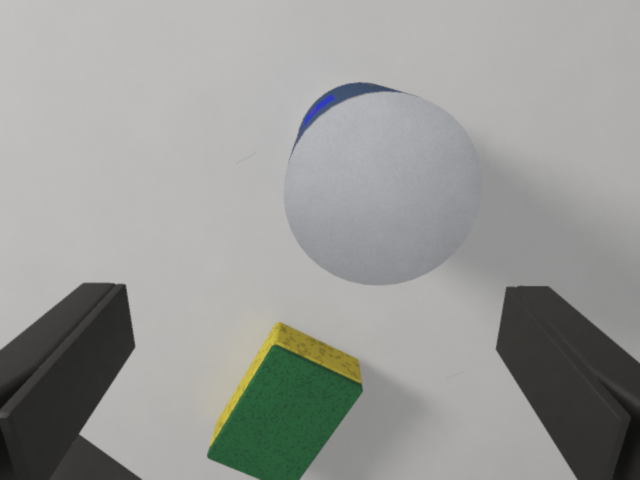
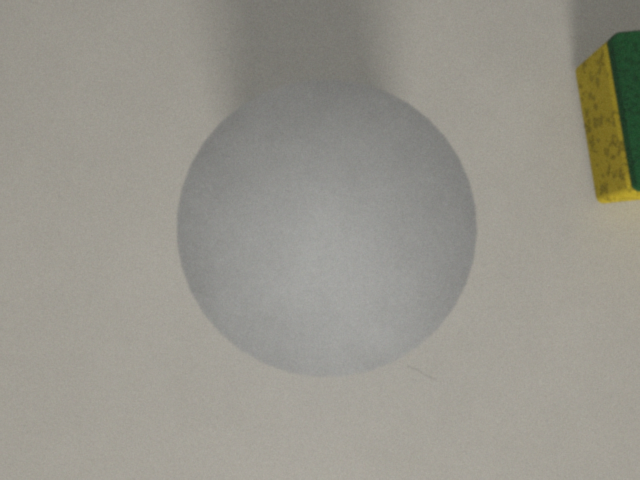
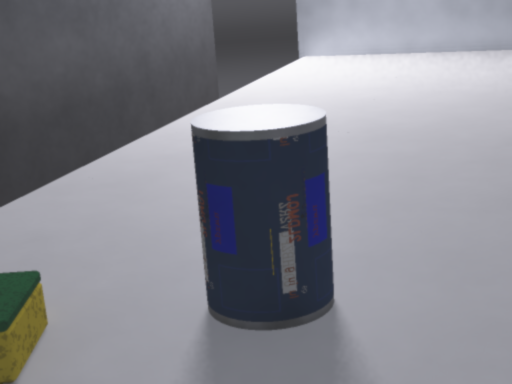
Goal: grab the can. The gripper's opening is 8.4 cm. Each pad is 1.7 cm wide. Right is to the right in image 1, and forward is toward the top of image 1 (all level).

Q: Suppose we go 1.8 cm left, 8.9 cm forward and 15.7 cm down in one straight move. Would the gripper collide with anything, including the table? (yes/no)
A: yes
